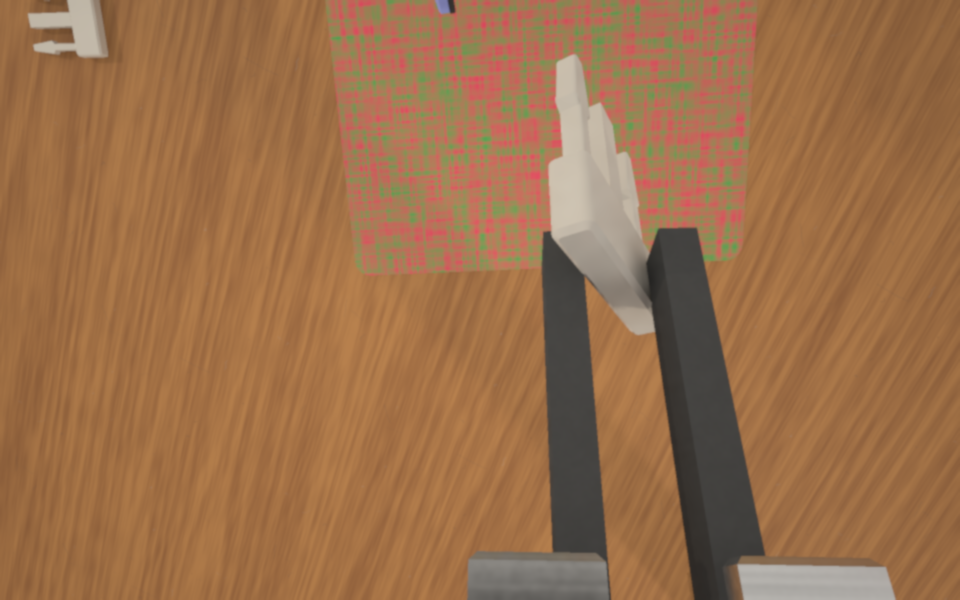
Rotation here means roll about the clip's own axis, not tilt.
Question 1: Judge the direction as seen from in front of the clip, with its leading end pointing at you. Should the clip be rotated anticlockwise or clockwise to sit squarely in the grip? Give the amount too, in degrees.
27° anticlockwise
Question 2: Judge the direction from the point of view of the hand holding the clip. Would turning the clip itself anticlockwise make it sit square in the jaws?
No
